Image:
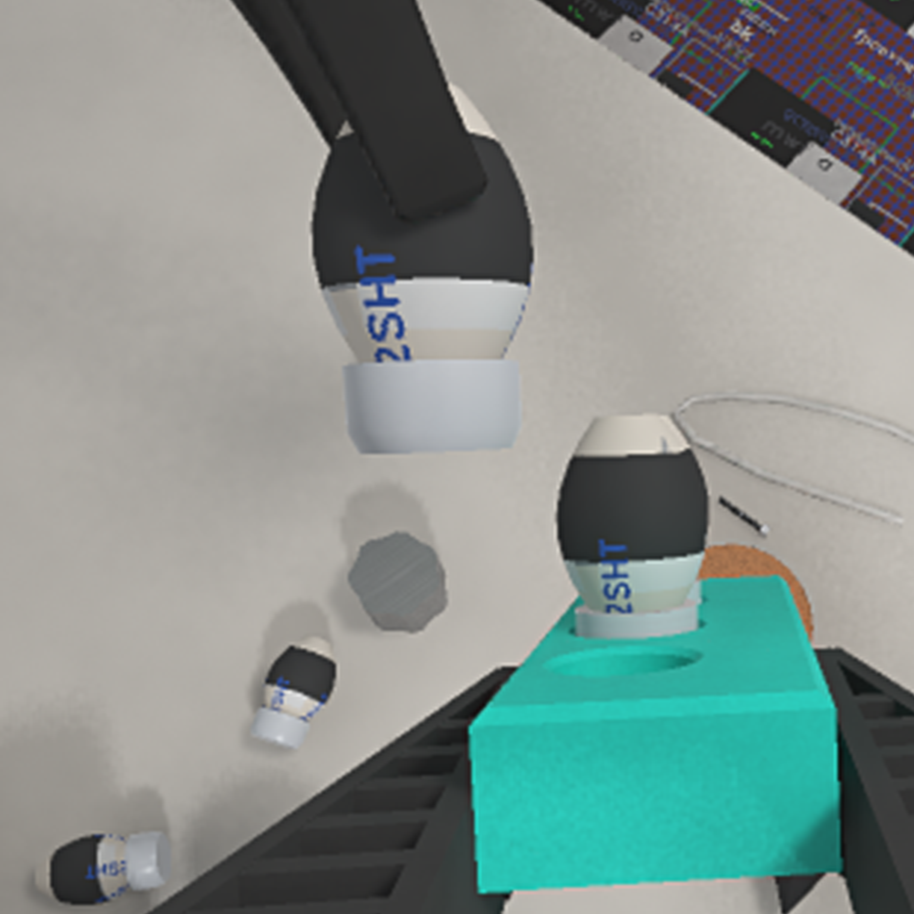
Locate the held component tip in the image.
(437, 451)
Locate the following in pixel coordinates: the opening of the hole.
(623, 660)
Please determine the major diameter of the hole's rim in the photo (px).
146 px
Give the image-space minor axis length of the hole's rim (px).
26 px
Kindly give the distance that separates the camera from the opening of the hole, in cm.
16.2 cm
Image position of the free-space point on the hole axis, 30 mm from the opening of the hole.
(611, 415)
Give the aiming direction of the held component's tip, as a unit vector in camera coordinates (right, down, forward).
[0.04, 1.00, 0.07]
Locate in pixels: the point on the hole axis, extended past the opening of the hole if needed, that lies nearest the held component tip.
(612, 440)
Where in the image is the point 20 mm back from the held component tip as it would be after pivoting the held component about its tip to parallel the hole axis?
(425, 251)
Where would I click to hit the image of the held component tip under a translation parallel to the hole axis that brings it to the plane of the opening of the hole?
(452, 713)
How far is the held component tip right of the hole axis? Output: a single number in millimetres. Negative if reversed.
-19.0
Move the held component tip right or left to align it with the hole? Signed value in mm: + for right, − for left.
19.0
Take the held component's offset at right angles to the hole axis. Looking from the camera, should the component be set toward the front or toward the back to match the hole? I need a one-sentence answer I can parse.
It should be set toward the back.
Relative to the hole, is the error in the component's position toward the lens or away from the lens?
Toward the lens
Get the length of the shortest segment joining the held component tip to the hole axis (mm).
30.0 mm
